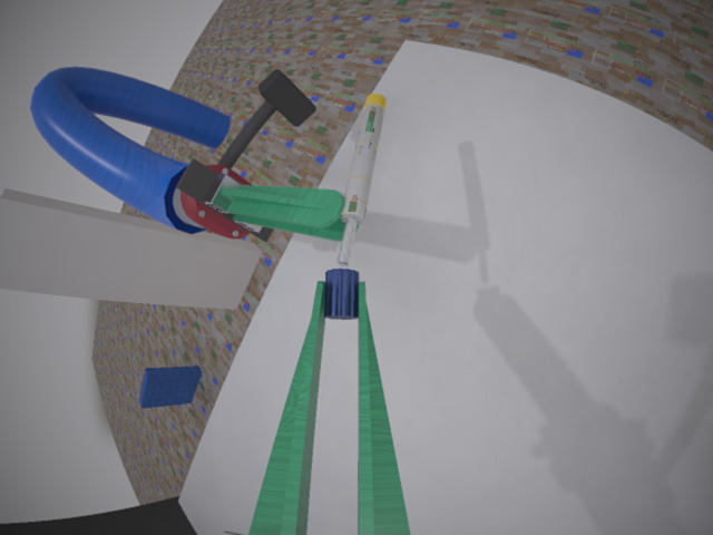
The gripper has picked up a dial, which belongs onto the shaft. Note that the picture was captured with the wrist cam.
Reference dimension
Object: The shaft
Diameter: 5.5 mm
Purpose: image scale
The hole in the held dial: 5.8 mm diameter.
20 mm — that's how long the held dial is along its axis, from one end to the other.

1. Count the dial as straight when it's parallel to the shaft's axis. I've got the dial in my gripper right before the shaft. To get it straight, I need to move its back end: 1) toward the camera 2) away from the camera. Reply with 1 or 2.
1

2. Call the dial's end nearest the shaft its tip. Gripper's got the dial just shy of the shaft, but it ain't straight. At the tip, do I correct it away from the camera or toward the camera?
Away

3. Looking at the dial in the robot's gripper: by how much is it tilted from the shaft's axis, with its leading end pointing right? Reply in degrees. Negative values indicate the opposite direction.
-9.4

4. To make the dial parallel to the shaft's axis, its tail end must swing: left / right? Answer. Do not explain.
left

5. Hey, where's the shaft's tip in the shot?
[342, 265]

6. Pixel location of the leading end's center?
[342, 272]

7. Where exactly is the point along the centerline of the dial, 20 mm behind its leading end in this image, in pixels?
[341, 317]

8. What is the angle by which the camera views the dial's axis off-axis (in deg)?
75.2 degrees

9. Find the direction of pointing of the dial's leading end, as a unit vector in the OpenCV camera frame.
[0.01, -0.96, 0.27]

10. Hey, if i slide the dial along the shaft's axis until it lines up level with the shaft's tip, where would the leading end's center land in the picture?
[344, 264]

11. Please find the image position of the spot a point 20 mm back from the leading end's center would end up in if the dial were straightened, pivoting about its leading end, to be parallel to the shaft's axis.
[334, 315]

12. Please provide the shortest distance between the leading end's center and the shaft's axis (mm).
1 mm

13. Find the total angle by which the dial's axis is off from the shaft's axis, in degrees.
10.3 degrees
